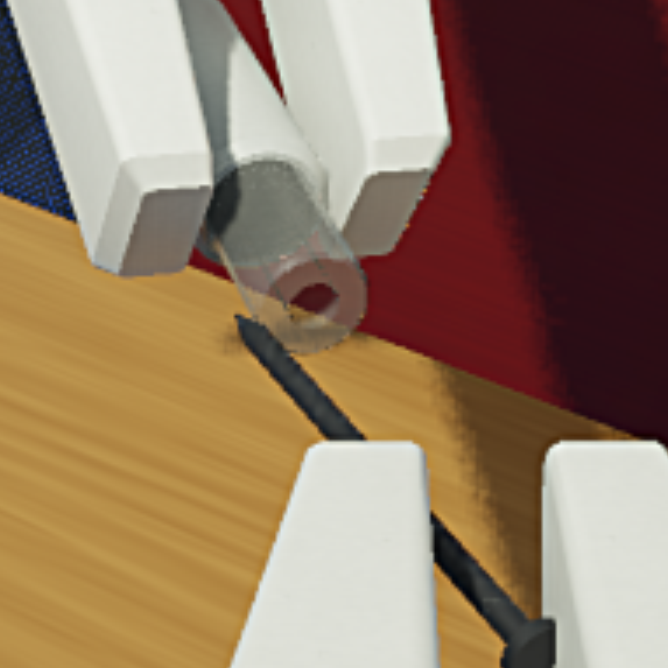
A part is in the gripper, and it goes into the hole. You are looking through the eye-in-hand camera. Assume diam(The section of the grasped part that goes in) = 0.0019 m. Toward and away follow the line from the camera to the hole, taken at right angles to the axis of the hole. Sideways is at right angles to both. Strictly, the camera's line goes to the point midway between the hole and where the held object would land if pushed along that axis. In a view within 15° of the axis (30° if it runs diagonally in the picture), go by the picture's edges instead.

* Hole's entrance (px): (313, 306)
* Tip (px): (236, 315)
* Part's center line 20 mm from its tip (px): (380, 477)
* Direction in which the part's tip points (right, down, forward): [-0.46, -0.38, 0.80]
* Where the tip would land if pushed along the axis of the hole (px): (211, 263)

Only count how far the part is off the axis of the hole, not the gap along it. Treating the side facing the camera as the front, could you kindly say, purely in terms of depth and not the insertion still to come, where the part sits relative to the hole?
In front of it

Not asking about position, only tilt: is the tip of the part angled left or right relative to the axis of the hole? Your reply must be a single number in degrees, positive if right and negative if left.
-10

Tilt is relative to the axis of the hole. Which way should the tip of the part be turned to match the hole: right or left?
Right
